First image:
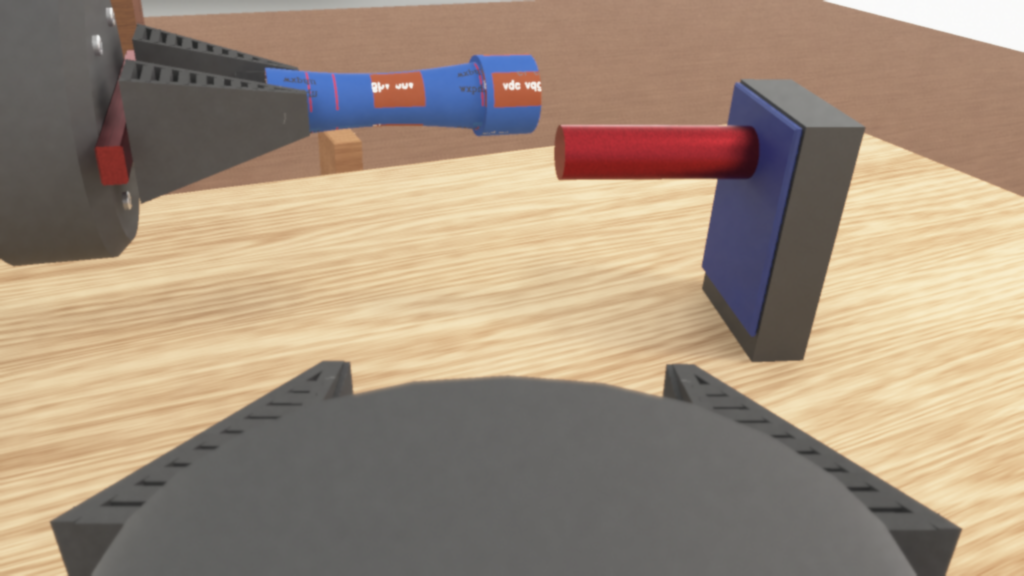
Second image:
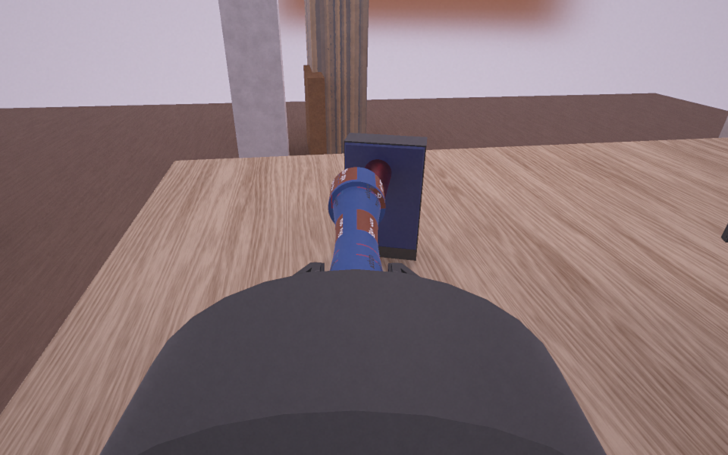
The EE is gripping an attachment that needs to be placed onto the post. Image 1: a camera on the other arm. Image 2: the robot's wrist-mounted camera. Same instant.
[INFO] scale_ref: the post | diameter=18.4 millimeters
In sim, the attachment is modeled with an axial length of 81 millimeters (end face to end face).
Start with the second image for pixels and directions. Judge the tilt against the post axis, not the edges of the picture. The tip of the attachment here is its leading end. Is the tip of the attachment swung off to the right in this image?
No.
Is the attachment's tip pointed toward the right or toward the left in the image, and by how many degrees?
Toward the left, 9.2°
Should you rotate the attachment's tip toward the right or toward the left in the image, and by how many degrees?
Toward the right, 9.2°
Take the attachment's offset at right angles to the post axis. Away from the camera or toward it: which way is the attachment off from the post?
toward
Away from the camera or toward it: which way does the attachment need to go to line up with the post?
away
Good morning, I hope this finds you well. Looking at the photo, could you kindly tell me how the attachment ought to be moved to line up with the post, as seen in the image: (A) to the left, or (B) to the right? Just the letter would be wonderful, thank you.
B
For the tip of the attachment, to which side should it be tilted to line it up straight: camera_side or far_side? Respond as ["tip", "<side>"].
["tip", "camera_side"]
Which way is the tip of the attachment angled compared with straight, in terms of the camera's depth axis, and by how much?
Away from the camera, 3.3°
